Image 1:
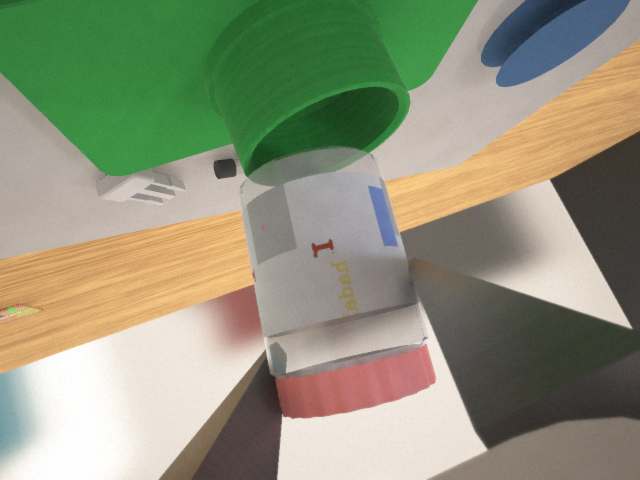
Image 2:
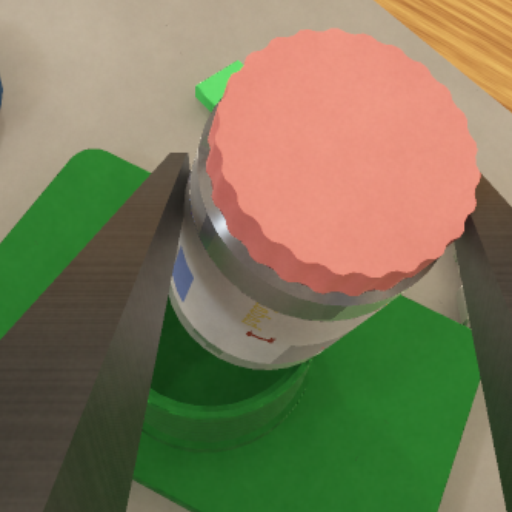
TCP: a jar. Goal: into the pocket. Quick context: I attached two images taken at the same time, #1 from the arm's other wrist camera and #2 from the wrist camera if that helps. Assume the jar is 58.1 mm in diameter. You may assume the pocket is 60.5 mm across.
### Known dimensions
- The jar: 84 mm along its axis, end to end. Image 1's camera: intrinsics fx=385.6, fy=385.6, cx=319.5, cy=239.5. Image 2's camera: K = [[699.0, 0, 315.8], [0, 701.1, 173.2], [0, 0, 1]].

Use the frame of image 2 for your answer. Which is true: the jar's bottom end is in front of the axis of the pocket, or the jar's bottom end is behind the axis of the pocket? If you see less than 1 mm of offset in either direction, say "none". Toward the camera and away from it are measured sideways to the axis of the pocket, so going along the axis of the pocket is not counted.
Behind

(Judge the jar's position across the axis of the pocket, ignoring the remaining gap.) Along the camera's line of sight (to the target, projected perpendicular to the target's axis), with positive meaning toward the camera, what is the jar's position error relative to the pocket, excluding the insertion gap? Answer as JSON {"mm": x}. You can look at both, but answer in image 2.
{"mm": -8}

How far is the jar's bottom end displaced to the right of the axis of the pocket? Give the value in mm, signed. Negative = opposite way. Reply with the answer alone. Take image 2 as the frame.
14

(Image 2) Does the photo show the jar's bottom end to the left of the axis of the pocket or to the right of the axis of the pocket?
Right

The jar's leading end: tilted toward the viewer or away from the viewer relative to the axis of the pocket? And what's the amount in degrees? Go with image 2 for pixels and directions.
5.2° away

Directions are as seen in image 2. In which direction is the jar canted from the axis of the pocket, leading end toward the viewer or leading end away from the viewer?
Away

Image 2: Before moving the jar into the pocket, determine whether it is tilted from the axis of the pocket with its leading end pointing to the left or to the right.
Left

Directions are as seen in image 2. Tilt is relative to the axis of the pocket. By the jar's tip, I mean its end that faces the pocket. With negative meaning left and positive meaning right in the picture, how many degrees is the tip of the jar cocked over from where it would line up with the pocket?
-8.6°
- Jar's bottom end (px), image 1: (309,180)
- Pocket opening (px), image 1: (328,143)
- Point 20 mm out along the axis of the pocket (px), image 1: (348,189)
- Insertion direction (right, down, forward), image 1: [-0.38, -0.91, 0.19]
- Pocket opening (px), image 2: (213,301)
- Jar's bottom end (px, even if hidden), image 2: (262,272)
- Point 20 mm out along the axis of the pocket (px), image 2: (215,274)
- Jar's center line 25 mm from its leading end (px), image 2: (282,244)
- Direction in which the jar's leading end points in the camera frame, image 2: [-0.28, 0.43, 0.86]
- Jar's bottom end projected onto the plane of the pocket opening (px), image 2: (260,282)
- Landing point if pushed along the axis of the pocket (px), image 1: (302,165)

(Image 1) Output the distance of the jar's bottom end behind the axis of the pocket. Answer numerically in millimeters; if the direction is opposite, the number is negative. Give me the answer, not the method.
9

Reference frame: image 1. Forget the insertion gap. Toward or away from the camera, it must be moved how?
Toward the camera
